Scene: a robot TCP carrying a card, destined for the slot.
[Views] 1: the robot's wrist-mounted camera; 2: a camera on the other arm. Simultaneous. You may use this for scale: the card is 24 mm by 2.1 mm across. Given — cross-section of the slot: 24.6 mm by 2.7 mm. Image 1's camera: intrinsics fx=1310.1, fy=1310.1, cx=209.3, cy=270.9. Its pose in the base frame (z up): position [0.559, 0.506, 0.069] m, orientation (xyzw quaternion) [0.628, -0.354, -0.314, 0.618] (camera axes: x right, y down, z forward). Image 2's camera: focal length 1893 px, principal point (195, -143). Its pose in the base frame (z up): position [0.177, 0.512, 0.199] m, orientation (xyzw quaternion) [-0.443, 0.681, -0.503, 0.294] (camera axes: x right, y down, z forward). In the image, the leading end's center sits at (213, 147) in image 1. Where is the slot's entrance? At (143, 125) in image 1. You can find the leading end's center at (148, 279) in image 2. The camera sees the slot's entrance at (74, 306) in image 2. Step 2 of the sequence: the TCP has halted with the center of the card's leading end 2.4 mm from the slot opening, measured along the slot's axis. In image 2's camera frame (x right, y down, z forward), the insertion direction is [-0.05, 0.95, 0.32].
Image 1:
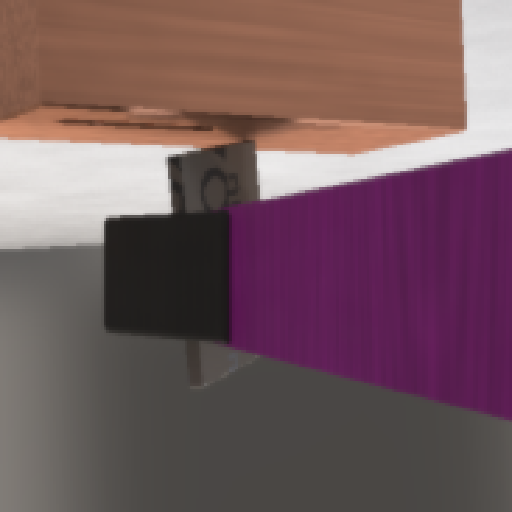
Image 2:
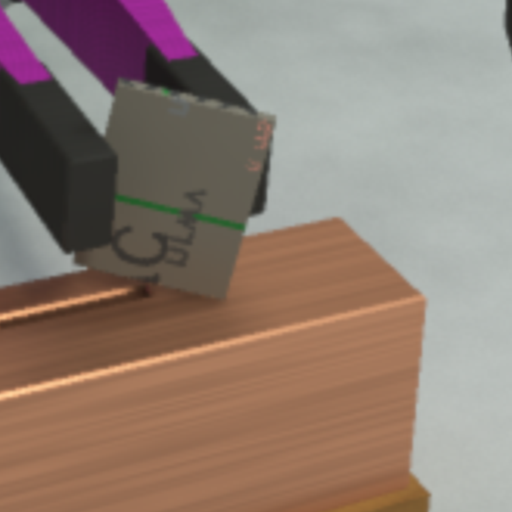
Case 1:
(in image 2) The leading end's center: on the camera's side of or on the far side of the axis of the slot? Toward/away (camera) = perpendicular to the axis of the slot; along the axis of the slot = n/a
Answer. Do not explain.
far side
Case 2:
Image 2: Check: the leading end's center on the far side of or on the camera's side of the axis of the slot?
far side
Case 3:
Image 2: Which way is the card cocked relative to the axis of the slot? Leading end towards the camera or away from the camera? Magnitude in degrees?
away, 3°
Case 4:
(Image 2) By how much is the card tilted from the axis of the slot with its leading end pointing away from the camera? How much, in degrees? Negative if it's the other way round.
+3
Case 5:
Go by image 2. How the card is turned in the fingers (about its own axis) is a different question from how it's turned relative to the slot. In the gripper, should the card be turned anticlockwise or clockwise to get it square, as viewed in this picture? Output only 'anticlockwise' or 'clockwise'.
anticlockwise
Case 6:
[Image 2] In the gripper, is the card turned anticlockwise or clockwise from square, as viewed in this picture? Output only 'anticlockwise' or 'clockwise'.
clockwise
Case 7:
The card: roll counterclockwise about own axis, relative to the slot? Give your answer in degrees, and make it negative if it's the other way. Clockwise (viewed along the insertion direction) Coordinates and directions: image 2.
-29
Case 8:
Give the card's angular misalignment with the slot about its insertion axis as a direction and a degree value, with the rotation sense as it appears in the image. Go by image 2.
clockwise 29 deg
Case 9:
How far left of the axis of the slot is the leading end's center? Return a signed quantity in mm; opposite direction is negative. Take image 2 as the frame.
-11.1
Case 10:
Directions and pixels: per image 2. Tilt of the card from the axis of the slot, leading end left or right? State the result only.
left
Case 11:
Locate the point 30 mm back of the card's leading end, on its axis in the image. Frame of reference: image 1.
(233, 353)
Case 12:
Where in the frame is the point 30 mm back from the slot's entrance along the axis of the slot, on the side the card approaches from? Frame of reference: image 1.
(152, 345)
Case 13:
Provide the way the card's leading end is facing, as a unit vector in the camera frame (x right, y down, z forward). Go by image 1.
[-0.10, -0.98, -0.15]
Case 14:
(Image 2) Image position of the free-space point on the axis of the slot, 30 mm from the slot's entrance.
(80, 127)
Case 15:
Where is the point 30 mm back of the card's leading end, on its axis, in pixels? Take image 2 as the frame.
(194, 110)
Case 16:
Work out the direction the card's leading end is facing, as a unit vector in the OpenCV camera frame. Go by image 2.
[-0.23, 0.91, 0.35]
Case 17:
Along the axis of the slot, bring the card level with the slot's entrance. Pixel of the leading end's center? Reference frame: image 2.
(148, 293)
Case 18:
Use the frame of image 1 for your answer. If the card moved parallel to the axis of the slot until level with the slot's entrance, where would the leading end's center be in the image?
(212, 130)
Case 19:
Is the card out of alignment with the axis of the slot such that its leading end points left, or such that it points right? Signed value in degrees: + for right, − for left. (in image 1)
-3
